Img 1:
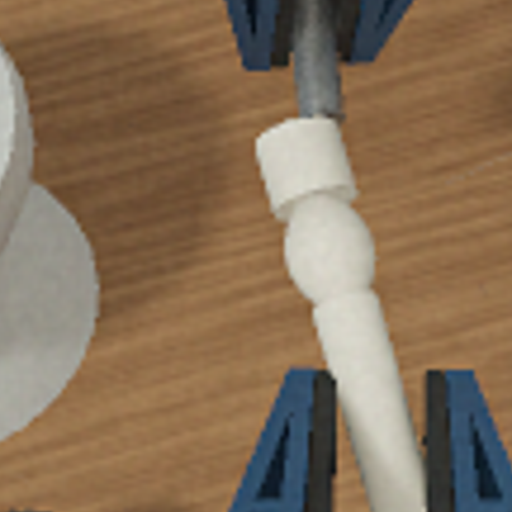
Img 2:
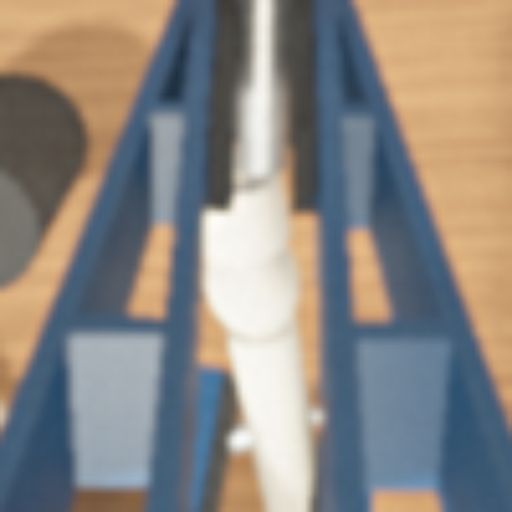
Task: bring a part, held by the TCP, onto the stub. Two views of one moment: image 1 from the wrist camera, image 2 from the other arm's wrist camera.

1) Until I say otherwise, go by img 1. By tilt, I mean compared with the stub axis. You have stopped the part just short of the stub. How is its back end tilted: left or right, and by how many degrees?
Right, 9°
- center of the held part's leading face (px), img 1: (295, 134)
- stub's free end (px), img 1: (322, 121)
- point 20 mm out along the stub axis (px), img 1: (340, 281)
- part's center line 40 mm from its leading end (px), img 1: (387, 454)
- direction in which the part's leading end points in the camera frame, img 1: [-0.27, -0.94, 0.20]
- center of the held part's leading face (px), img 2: (231, 170)
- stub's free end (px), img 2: (262, 161)
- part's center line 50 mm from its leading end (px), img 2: (295, 499)
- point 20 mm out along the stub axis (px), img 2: (259, 304)
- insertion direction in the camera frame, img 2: [0.01, -0.86, -0.50]
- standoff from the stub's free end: 1.4 mm
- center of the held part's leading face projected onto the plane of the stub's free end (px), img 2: (231, 160)
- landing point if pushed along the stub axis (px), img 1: (294, 123)
